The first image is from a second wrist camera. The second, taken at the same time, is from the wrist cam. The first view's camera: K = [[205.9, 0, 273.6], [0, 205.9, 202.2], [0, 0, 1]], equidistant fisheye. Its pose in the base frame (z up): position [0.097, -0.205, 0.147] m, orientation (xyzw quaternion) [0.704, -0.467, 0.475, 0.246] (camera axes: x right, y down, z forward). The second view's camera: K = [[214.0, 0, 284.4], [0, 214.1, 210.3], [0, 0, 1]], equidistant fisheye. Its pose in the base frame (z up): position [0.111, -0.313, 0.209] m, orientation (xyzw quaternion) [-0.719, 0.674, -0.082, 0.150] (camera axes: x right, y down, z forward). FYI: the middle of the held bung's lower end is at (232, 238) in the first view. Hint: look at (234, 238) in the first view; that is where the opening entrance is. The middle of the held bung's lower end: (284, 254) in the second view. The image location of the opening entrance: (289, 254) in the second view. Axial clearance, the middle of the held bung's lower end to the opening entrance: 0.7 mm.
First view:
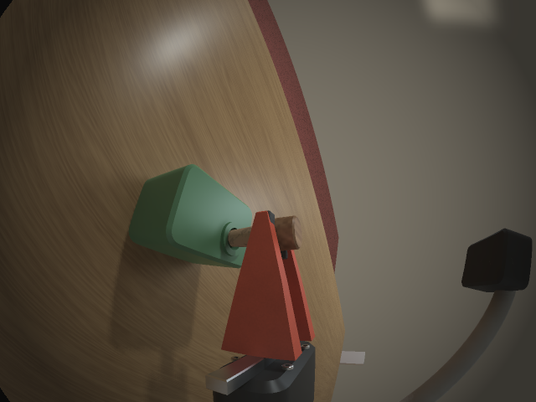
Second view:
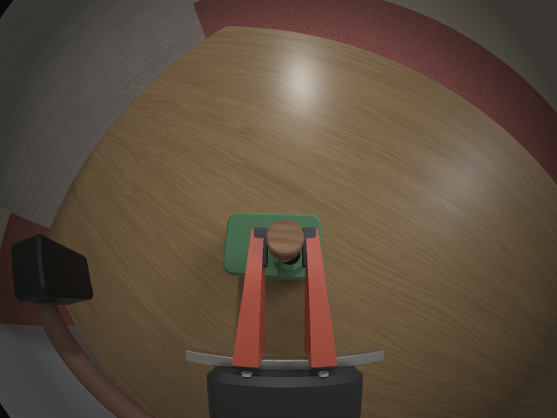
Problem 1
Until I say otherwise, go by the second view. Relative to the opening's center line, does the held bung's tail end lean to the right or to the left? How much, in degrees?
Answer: 4.8° right

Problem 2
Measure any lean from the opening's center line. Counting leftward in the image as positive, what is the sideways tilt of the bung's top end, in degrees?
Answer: -4.8°

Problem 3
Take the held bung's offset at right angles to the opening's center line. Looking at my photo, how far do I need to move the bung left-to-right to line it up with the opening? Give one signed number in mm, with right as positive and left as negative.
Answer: +3.2 mm

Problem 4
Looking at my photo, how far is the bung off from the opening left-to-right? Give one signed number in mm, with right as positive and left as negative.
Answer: -3.2 mm

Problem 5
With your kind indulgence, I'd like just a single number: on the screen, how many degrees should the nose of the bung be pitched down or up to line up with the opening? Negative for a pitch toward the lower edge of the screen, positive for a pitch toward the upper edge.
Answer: +4.8°

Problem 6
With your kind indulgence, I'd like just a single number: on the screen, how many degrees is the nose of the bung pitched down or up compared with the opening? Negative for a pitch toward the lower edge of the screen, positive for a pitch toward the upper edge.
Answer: -4.8°
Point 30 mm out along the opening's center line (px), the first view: (278, 238)
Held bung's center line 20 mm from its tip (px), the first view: (262, 235)
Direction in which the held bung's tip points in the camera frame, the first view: [-0.94, 0.14, 0.32]
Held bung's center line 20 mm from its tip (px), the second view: (284, 247)
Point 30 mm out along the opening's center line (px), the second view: (286, 246)
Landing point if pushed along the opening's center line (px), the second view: (284, 254)
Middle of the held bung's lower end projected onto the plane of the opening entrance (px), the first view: (231, 238)
